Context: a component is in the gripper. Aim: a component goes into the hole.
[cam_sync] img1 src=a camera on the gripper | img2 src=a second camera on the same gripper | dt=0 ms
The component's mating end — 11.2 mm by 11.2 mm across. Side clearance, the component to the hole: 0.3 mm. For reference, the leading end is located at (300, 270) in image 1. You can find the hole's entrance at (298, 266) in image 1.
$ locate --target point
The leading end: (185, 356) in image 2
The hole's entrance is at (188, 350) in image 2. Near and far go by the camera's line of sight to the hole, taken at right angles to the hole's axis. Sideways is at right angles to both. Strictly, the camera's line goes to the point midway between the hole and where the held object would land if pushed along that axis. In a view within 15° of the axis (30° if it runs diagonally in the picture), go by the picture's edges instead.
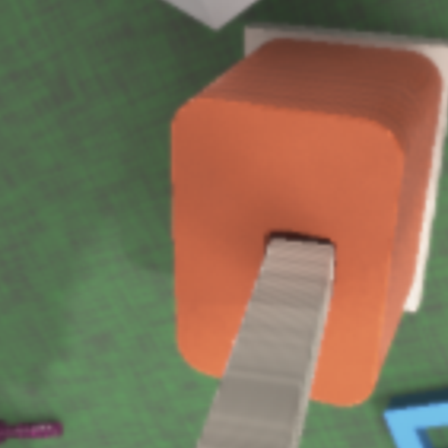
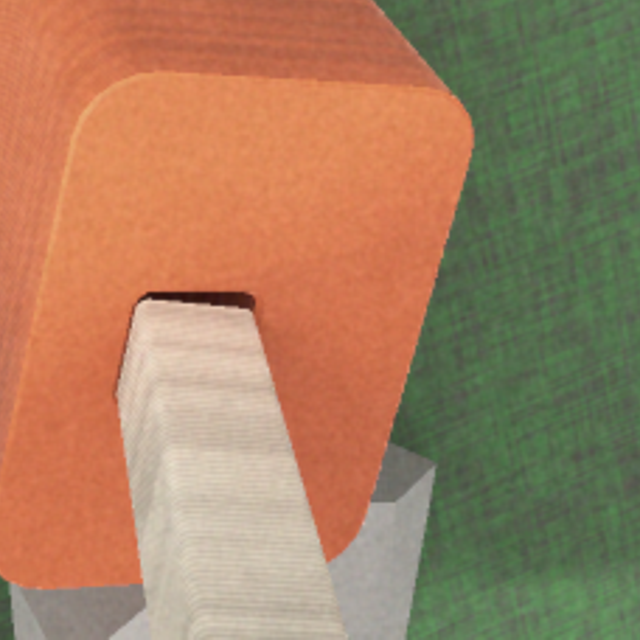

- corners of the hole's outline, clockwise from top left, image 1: (267, 230), (334, 242), (329, 301), (265, 288)
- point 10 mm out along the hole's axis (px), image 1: (281, 293)
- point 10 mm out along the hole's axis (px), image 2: (219, 423)
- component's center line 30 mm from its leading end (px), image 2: (238, 605)
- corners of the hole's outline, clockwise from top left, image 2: (141, 296), (260, 297), (233, 401), (116, 403)
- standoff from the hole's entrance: 1 mm
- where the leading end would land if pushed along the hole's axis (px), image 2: (182, 349)
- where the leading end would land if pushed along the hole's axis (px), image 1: (302, 267)
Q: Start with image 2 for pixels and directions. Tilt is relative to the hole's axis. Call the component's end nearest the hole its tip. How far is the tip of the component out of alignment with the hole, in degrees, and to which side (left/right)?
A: 6 degrees, right
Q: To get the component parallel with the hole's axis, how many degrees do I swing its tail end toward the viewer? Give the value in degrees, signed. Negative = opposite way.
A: -6
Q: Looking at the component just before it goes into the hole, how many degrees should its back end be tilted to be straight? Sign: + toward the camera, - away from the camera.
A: -6°
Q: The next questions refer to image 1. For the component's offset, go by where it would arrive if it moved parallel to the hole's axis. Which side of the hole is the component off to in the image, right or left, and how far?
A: Right, 1 mm
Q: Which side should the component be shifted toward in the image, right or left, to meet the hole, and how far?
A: Left, 1 mm
